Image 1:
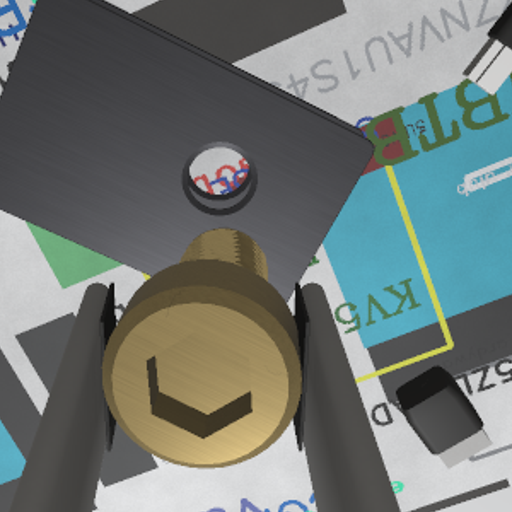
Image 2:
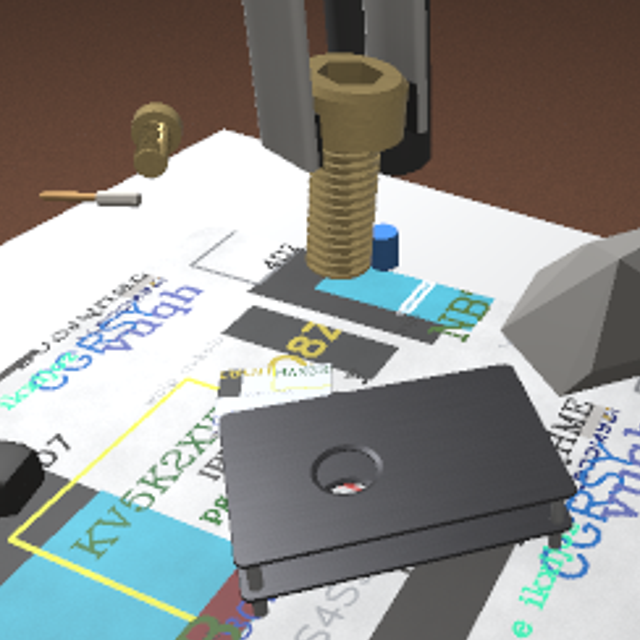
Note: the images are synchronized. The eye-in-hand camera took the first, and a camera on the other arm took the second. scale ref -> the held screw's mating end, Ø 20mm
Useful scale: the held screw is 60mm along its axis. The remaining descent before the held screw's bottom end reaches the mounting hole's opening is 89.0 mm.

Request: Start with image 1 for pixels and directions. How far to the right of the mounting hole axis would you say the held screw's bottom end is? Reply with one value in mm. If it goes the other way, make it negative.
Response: -0.5

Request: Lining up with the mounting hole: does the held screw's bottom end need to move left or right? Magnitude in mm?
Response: right, 0.5 mm

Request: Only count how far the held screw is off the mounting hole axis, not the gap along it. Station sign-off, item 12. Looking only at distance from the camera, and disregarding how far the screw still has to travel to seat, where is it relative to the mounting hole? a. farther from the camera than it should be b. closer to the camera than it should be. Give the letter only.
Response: b

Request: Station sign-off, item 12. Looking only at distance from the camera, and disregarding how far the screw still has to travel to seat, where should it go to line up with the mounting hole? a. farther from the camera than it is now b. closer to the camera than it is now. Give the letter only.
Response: a

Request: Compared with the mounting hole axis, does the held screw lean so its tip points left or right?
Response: right

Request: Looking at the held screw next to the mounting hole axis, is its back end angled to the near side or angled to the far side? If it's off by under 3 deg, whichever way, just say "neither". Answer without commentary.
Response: near side

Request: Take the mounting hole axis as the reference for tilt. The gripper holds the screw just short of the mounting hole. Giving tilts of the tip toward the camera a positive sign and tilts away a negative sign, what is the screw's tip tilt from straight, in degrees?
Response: -5°

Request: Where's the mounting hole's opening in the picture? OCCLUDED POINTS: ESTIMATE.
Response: [219, 179]

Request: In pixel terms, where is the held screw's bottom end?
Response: [224, 268]

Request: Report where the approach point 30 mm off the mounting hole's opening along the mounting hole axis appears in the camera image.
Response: [221, 207]

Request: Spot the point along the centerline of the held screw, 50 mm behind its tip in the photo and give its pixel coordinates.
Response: [205, 359]

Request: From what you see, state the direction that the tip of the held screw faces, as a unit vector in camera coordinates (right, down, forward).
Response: [0.09, -0.30, 0.95]

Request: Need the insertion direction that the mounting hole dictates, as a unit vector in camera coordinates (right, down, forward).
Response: [0.00, -0.39, 0.92]

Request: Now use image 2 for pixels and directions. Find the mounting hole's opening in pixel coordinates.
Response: [346, 469]

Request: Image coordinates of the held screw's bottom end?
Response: [338, 262]

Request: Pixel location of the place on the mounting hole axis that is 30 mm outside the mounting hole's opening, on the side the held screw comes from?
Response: [341, 405]

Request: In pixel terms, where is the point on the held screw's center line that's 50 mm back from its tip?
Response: [348, 108]

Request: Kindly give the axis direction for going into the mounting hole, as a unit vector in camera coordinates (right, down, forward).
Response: [-0.01, 0.82, 0.57]

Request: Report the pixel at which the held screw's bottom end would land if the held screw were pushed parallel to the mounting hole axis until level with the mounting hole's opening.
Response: [356, 474]

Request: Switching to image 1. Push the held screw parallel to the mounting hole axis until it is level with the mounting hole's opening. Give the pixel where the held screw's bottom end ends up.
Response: [217, 166]
